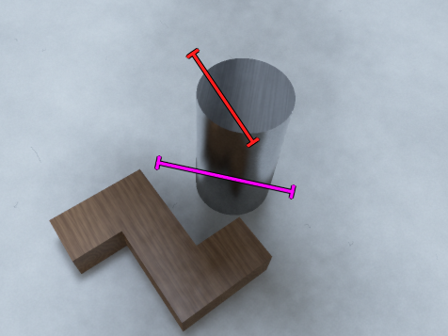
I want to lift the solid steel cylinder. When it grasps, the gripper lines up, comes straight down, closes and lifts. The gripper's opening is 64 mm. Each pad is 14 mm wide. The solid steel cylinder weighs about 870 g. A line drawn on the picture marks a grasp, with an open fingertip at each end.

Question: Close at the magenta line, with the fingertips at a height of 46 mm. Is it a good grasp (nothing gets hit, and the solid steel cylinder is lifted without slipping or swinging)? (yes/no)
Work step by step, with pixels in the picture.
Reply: Open fingertips: [158, 162] and [292, 191]
Way in: clear.
The fingers overlap it by 31 mm from their tips.
They meet a corner or a slope.
That's too steep for friction to hold.
Answer: no
